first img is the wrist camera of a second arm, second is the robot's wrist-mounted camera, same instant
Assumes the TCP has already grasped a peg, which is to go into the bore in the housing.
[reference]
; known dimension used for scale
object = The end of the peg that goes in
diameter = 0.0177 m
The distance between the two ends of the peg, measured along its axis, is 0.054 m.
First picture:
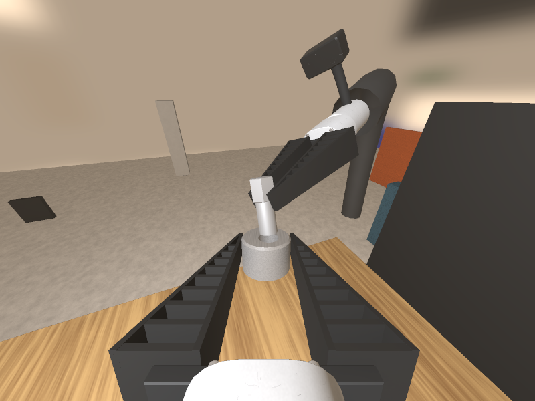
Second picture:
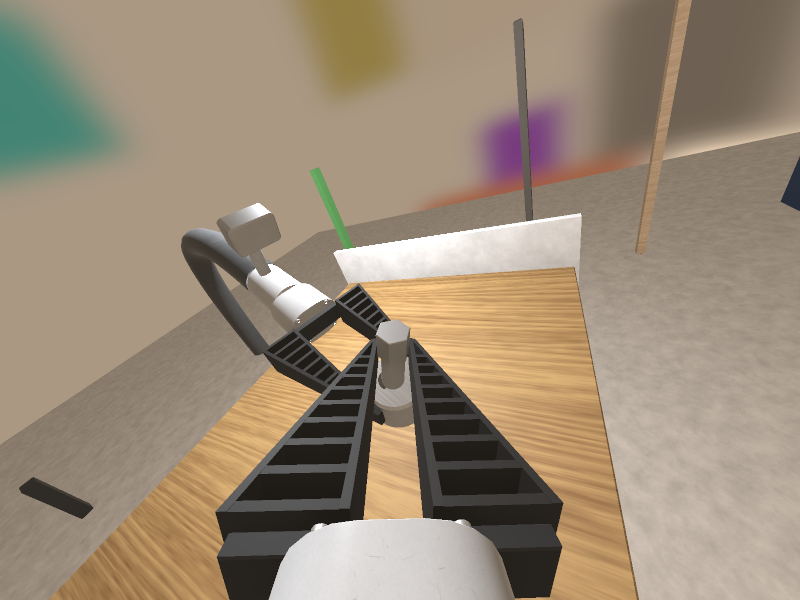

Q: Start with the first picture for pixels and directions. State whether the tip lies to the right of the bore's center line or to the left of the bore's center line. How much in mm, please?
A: Right, 0.2 mm
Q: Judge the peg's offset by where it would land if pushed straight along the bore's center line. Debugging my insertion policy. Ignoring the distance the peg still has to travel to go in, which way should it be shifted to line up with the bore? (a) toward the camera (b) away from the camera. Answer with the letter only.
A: a
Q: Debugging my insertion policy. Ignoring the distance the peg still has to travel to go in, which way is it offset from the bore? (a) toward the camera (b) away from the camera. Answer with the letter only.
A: b
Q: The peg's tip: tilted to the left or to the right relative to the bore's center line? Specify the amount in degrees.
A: Right, 8 degrees
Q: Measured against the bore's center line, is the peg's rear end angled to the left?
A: Yes
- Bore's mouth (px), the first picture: [268, 237]
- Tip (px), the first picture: [268, 232]
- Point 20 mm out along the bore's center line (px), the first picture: [268, 218]
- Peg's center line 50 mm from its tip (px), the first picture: [261, 182]
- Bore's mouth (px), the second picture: [390, 378]
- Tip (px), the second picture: [393, 379]
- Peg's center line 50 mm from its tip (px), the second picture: [393, 335]
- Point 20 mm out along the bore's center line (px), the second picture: [386, 364]
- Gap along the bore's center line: 4.0 mm
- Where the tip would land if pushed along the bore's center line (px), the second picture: [393, 381]
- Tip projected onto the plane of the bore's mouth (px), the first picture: [268, 235]
